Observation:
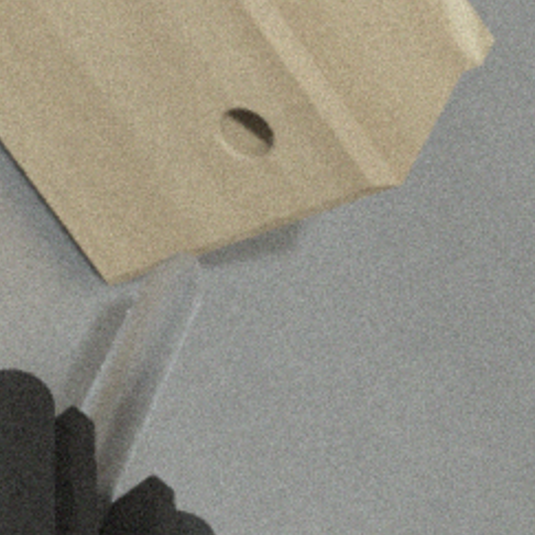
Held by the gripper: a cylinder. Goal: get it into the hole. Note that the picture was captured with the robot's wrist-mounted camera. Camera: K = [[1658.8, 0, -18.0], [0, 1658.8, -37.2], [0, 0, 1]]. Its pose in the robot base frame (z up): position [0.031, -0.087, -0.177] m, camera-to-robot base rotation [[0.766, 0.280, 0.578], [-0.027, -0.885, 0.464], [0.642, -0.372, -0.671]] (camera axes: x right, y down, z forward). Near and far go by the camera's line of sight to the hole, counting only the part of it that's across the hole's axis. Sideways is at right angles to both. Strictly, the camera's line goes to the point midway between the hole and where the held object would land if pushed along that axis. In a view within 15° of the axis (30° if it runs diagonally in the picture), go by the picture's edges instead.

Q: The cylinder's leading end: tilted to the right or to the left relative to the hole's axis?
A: left

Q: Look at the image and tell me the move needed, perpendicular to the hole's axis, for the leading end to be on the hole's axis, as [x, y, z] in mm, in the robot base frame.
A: [-1.5, 1.4, -0.2]

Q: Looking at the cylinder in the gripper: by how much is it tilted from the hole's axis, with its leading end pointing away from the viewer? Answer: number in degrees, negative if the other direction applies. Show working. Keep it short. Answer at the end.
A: If it were straight, the cylinder would be seen about 46° from end-on
It's seen about 50° from end-on
Its back end leans 50 - 46 = 4° away from the viewer, so its leading end points toward the viewer
So: -4

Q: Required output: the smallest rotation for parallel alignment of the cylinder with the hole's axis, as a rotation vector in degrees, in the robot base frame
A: [0, 0, -7]

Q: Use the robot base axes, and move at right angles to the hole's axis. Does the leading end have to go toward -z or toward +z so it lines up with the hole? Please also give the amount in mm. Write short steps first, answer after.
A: Move to the right ≈ -1.9 mm, along [0.67, -0.60, 0.45]
Move away from the viewer ≈ -0.8 mm, along [0.33, -0.30, -0.90]
z: -1.9 × 0.45 + -0.8 × -0.9 = -0.1 mm
So: -z, 0.1 mm
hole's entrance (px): (244, 135)
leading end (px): (184, 263)
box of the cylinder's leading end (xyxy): [168, 251, 200, 276]
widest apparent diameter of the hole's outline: 58 px
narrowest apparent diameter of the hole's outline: 42 px
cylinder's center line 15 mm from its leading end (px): (121, 400)
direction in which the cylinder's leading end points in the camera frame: [0.41, -0.57, 0.71]
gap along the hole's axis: 16.6 mm
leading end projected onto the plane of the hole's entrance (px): (259, 152)
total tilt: 7 degrees
